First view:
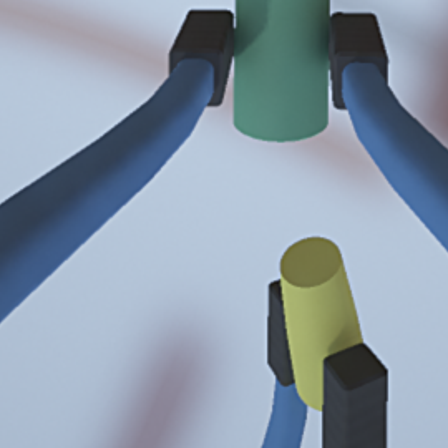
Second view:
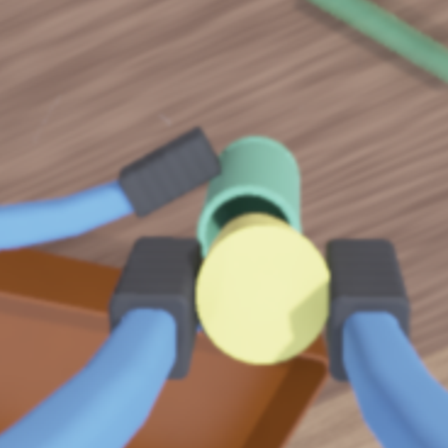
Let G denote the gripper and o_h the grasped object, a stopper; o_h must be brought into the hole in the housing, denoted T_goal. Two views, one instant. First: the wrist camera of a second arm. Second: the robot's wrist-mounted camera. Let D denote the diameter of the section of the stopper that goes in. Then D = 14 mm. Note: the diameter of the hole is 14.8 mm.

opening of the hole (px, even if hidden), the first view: (280, 122)
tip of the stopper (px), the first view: (310, 261)
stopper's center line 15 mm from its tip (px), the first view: (323, 327)
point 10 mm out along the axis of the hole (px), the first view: (279, 177)
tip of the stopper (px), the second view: (255, 258)
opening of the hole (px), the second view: (248, 236)
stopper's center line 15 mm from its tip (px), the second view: (259, 277)
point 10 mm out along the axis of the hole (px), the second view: (245, 259)
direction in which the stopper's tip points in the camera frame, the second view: [-0.06, 0.11, 0.99]
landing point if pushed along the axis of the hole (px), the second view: (261, 190)
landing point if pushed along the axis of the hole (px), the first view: (312, 110)
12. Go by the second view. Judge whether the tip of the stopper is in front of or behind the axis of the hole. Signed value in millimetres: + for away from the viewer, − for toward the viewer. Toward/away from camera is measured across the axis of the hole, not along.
-8.1
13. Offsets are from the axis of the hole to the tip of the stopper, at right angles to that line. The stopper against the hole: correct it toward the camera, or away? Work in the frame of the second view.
away
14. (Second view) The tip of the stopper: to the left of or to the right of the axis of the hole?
right
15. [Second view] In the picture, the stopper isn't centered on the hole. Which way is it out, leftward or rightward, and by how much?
Rightward, 1.4 mm
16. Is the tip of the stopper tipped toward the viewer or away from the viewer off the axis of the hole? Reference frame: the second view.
away
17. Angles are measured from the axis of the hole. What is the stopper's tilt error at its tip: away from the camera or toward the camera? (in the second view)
The tip is off by 15° away from the camera.
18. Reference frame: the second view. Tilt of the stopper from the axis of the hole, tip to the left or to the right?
left
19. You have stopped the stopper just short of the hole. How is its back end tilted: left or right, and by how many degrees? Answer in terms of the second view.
Right, 3°
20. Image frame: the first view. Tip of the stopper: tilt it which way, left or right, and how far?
11° to the right
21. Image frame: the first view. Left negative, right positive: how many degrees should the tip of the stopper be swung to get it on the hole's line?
11°
